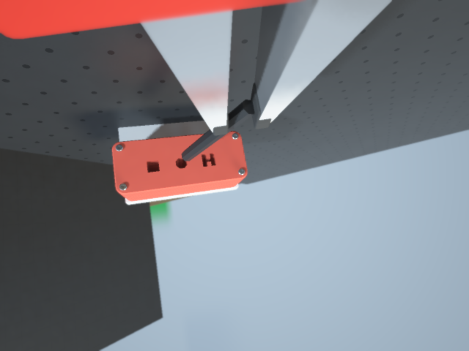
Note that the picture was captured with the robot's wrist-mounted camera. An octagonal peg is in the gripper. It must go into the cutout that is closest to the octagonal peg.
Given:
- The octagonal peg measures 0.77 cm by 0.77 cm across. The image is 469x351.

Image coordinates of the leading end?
[186, 155]
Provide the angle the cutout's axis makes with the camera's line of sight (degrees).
15°
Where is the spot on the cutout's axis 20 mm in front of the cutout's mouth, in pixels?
[181, 155]
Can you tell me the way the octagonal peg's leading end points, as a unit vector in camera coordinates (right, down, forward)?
[-0.53, 0.25, 0.81]
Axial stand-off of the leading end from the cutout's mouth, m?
Can't tell exactly when looking along the axis: roughly 0.0150 to 0.0390 m. A look from the side would settle it.
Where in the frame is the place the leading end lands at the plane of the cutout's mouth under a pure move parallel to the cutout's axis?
[185, 163]
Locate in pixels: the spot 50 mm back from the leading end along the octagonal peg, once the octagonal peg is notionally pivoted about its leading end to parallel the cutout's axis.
[189, 130]
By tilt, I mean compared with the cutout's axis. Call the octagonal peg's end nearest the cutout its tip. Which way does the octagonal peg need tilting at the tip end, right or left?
Right
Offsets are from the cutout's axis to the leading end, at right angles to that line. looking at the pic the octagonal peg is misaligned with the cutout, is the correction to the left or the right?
to the left
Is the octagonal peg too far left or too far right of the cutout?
right
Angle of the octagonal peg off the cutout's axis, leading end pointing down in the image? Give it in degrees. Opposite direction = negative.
4
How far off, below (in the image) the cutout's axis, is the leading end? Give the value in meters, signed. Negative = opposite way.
0.0004
